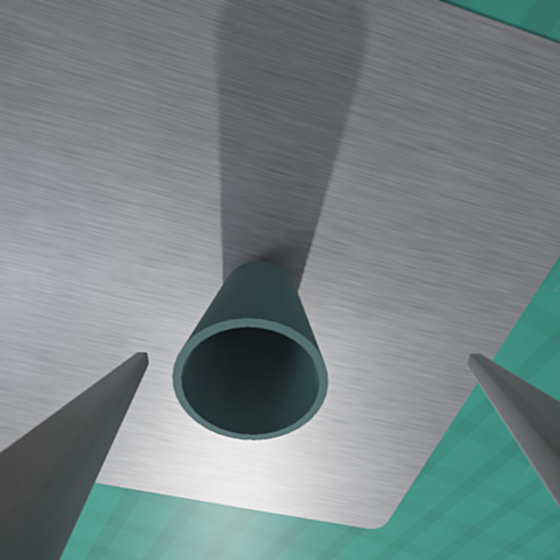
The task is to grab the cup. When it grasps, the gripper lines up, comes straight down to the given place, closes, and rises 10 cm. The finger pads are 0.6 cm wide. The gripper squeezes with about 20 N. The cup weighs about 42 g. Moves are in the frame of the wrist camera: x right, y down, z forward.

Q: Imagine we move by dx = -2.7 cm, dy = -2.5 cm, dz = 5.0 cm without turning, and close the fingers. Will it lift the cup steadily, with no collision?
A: No

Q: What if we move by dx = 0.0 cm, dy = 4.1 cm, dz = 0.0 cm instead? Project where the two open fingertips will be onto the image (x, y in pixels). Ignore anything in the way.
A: (148, 487) and (468, 487)

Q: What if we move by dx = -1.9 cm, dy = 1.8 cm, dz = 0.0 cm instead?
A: (88, 416) and (409, 417)

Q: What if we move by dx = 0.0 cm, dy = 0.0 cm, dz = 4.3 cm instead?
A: (184, 336) and (417, 337)

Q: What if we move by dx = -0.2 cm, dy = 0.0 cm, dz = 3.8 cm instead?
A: (175, 338) and (416, 340)
